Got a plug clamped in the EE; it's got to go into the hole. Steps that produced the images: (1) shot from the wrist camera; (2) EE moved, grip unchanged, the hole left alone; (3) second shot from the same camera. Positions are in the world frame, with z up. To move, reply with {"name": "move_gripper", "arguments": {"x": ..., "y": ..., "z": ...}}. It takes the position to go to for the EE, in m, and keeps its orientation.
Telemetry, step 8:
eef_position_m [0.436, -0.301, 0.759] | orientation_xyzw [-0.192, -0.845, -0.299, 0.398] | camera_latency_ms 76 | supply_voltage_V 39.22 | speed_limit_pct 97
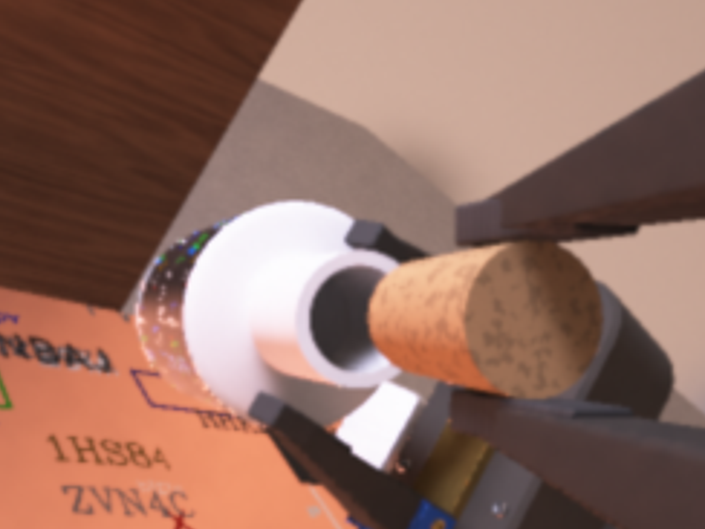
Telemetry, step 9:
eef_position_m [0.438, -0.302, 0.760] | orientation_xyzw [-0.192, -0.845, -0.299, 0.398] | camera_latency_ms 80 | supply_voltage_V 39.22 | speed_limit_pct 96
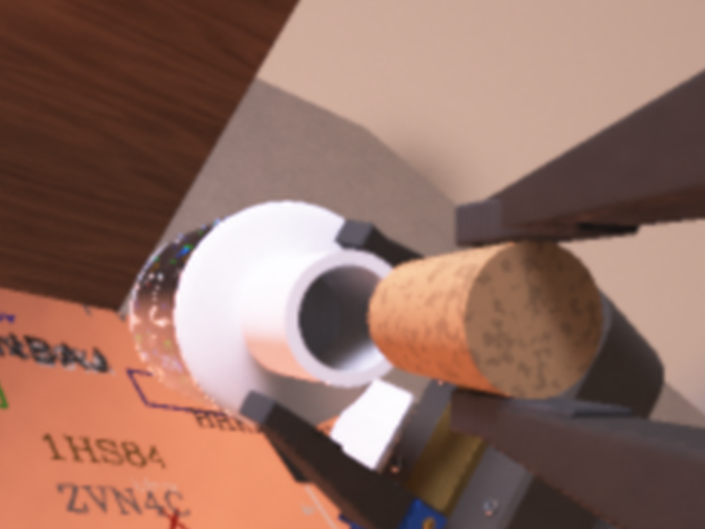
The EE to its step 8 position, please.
{"name": "move_gripper", "arguments": {"x": 0.436, "y": -0.301, "z": 0.759}}
